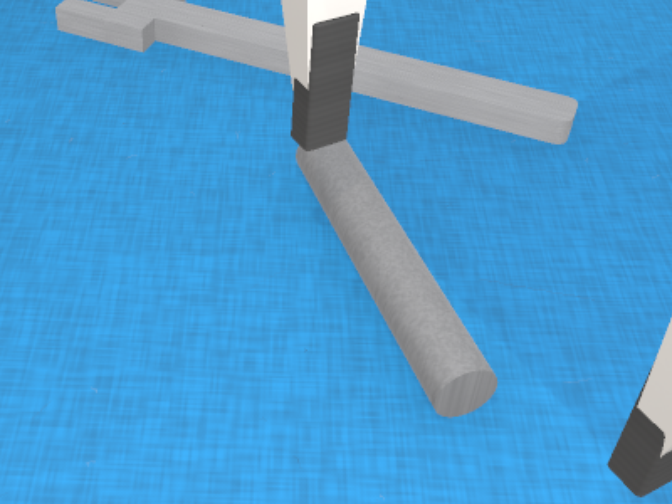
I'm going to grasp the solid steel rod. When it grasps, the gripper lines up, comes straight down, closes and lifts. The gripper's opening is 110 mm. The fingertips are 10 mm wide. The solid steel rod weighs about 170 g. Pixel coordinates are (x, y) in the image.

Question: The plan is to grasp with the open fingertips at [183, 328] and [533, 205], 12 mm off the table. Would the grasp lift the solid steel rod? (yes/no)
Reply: no
